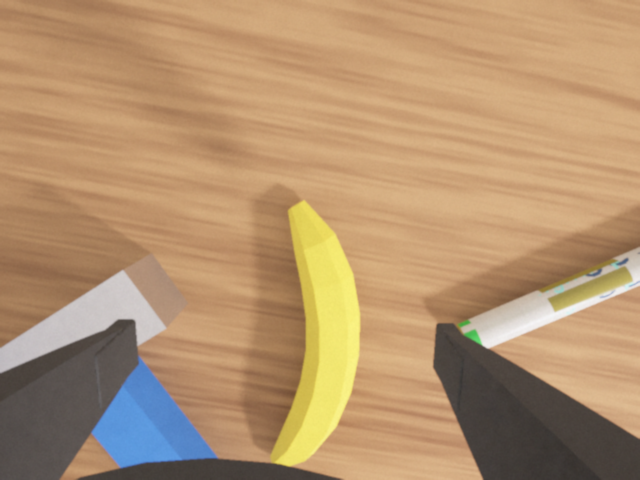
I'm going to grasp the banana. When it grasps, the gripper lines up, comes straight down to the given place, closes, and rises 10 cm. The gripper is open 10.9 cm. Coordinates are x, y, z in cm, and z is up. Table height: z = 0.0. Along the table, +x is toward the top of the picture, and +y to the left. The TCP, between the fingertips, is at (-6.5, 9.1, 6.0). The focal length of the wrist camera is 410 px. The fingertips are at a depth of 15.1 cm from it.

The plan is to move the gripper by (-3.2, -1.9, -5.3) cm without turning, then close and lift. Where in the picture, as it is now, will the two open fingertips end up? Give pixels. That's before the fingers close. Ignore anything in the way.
(224, 353) and (437, 355)

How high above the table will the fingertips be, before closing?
0.7 cm

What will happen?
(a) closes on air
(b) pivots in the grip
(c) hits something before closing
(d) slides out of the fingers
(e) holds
e

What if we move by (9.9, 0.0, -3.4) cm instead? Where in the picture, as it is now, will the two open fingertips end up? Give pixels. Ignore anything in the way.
(152, 73) and (423, 78)
